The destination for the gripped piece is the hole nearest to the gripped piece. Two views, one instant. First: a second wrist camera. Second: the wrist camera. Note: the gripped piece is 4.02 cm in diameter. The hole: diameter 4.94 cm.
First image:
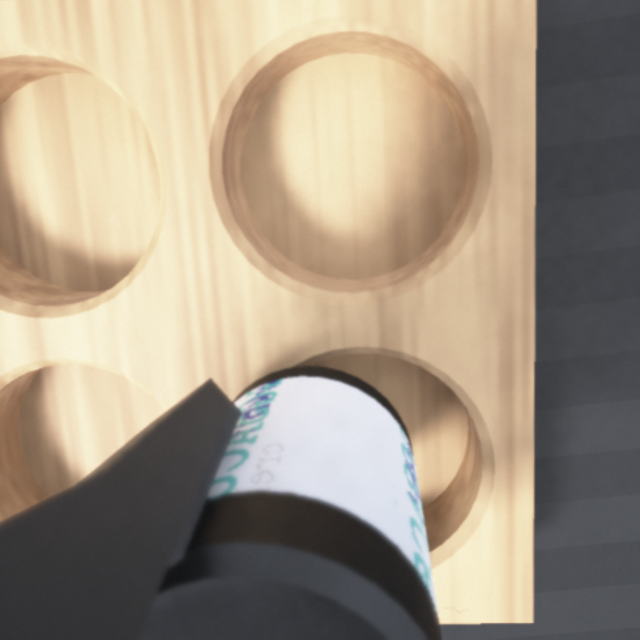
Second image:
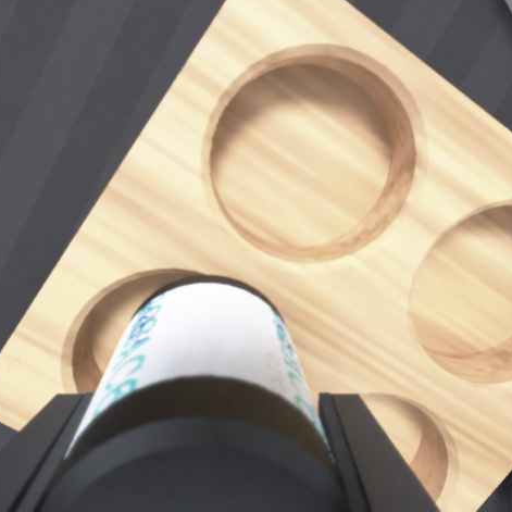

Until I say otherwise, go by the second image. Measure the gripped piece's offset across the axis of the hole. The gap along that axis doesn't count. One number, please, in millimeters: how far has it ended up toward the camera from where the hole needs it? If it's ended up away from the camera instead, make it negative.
+7.2 mm
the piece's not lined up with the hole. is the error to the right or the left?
to the right
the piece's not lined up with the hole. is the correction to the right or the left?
to the left
